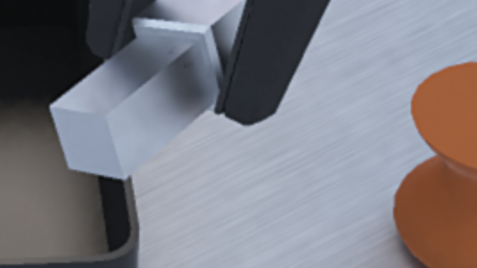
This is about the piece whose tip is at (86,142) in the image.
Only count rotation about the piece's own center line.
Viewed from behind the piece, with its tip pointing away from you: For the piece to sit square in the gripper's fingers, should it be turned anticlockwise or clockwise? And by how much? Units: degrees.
20° anticlockwise
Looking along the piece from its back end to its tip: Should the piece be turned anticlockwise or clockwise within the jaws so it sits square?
anticlockwise
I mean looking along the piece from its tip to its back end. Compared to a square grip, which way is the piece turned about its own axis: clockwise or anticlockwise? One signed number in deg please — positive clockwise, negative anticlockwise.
-20
